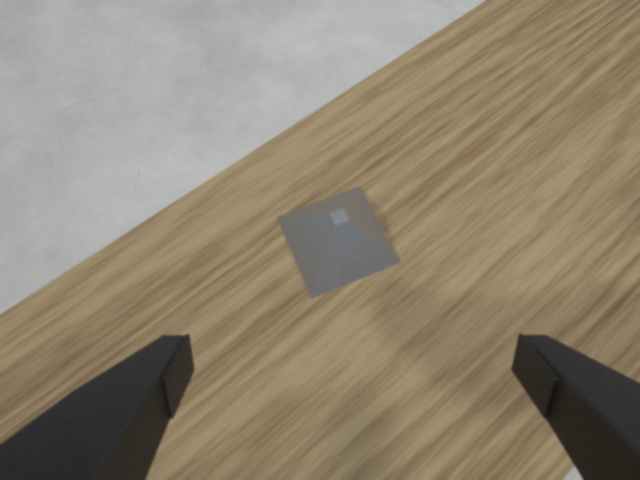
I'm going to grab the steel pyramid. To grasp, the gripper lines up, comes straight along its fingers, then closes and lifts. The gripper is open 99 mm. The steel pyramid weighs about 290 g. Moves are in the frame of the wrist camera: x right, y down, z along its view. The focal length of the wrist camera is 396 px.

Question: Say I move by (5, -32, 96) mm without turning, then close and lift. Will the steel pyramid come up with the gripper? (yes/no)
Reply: no

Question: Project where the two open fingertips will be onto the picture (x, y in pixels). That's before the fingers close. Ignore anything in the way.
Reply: (258, 245) and (438, 244)

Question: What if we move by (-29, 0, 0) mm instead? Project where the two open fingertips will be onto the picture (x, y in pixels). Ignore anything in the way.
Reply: (97, 352) and (419, 351)

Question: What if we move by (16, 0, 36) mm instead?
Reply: (262, 326) and (509, 325)
